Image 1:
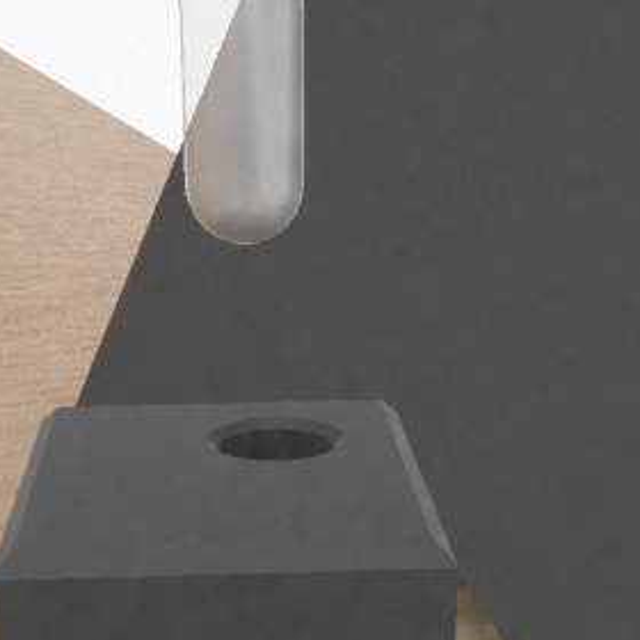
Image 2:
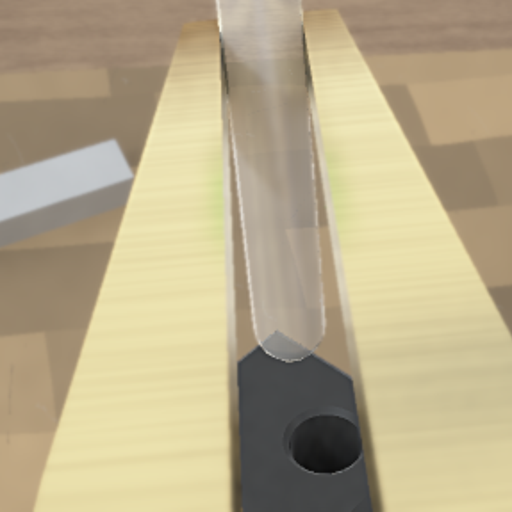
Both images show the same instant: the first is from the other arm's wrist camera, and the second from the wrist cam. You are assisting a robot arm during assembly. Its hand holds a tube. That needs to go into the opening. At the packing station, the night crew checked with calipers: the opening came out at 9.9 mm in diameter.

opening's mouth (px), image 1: [275, 438]
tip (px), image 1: [245, 242]
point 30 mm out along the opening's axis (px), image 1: [270, 51]
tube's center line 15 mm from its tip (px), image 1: [241, 31]
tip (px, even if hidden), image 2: [292, 350]
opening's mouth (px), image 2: [325, 439]
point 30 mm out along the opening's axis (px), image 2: [311, 263]
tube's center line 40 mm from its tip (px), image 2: [266, 79]
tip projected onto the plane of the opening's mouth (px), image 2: [300, 442]
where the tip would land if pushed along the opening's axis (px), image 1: [249, 448]
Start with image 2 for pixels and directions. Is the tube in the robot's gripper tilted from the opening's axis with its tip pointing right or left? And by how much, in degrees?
0.0°
